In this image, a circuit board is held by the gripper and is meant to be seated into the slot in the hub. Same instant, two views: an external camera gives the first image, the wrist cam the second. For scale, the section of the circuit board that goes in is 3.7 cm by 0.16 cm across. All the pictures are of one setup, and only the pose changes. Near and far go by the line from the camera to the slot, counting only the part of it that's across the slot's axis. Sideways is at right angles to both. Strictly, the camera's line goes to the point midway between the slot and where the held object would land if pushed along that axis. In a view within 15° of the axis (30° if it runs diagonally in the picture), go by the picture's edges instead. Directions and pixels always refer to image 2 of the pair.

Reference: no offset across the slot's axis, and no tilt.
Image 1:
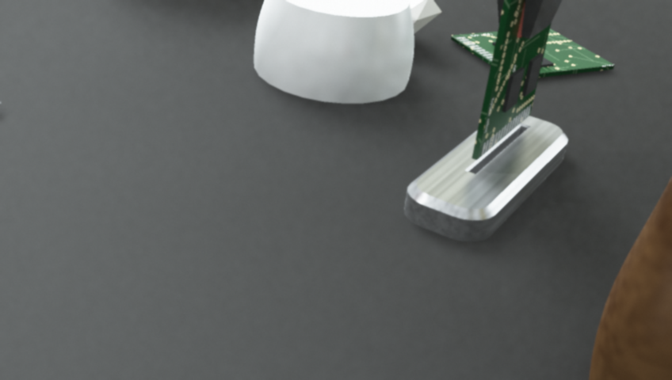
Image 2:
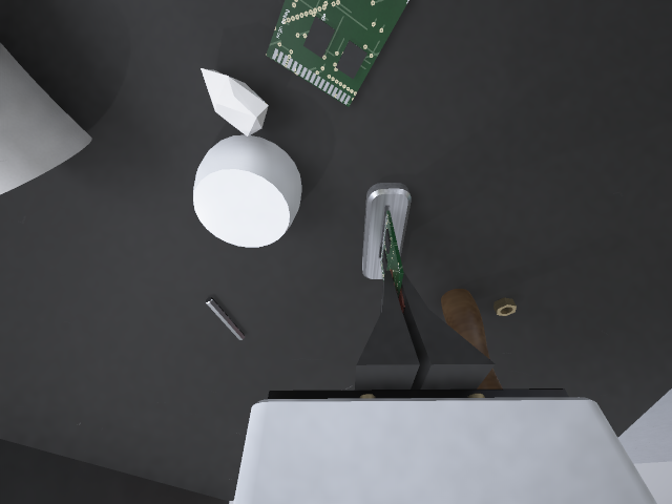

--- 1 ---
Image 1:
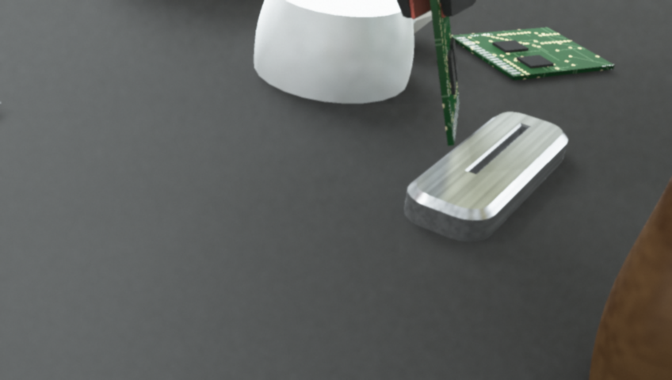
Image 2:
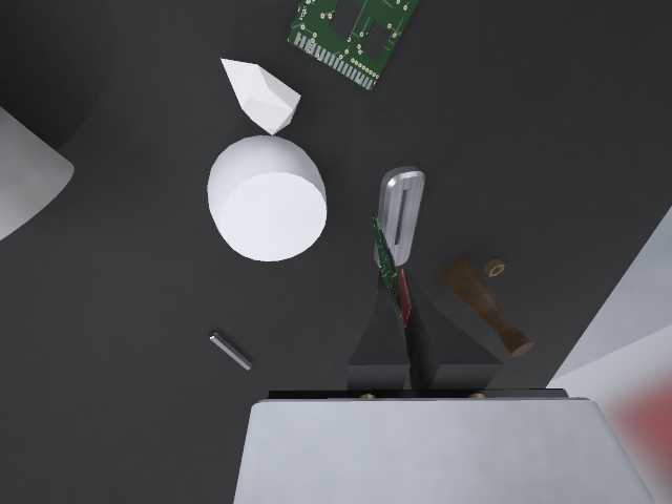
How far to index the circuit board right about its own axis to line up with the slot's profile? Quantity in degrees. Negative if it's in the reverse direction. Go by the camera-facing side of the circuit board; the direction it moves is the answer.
22

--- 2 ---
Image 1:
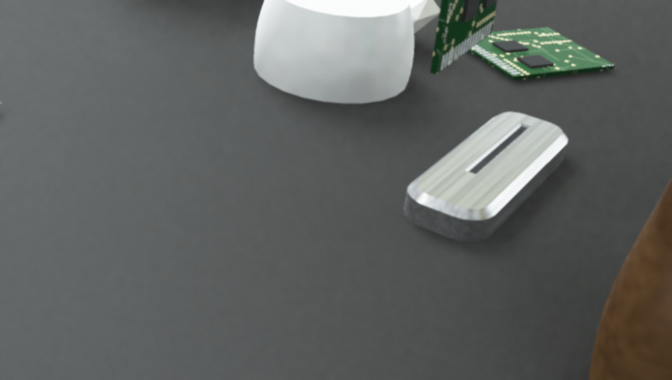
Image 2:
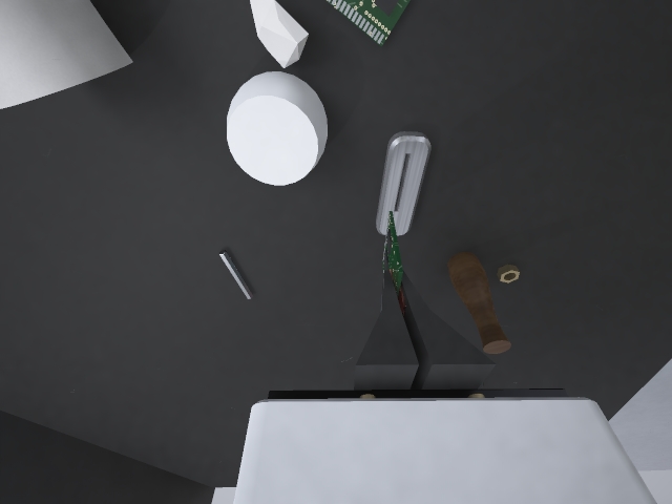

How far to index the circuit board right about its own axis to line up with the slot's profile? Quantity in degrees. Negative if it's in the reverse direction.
3

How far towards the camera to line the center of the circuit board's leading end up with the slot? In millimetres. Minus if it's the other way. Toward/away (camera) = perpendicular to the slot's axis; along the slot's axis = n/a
12.8

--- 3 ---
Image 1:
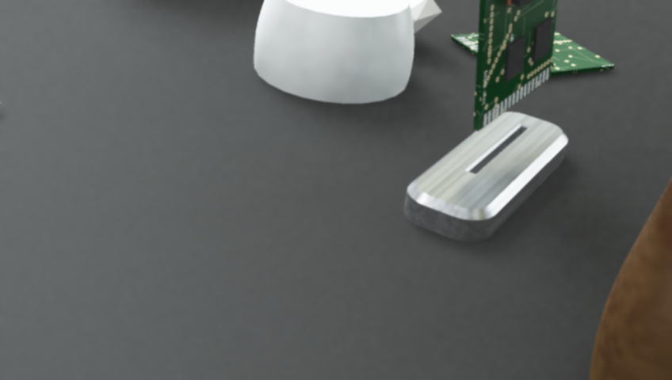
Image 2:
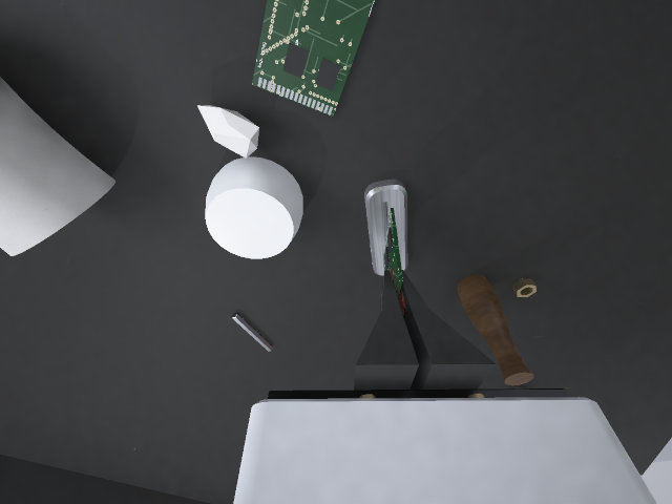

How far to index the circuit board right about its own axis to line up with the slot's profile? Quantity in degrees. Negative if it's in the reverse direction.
-8

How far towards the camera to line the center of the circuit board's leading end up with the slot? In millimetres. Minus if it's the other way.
-6.0
